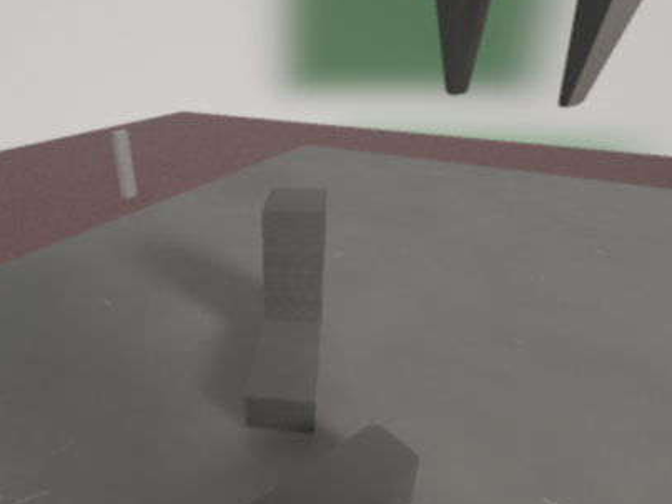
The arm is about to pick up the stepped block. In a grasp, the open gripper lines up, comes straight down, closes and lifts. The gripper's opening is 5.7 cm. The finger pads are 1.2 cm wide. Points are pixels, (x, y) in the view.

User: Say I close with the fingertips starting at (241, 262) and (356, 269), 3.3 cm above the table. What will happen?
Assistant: It's held firmly, and lifts cleanly.
